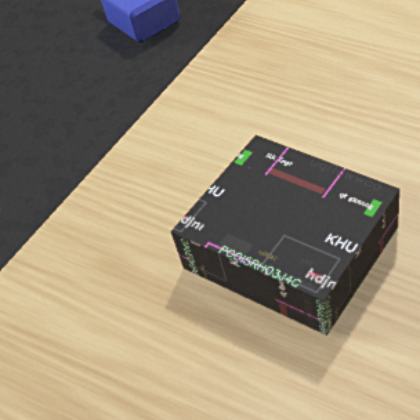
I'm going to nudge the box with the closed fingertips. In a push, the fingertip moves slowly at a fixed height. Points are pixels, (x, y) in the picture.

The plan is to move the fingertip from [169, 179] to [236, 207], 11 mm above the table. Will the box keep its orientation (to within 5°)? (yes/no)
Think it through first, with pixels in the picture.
In the picture, it goes mostly right.
The center of mass is at [289, 229].
The push's line passes through the center of mass.
Pushing right, through the center of mass, slides it with almost no turn.
Answer: yes
